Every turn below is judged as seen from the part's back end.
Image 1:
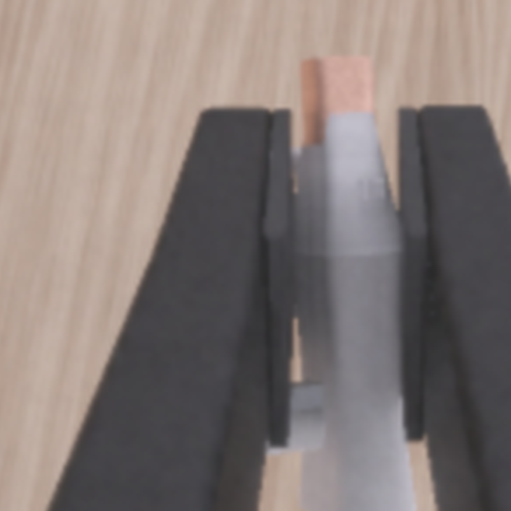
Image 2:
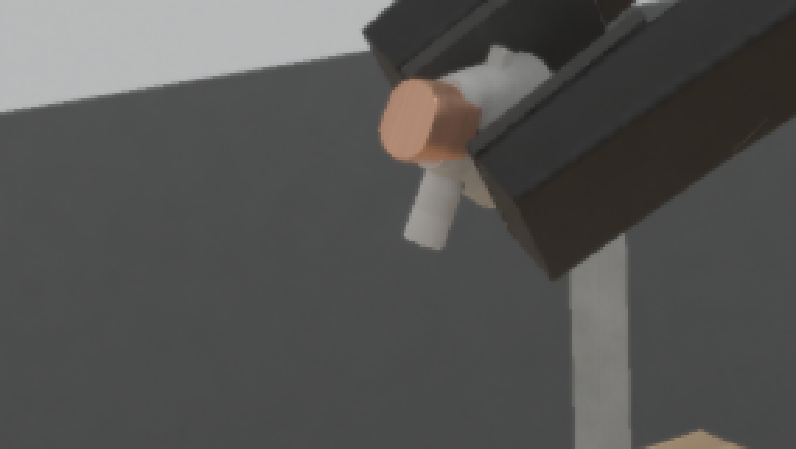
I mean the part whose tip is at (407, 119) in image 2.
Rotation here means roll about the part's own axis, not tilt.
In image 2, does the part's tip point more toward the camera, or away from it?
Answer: Toward
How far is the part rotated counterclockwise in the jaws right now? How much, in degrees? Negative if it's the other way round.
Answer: -20
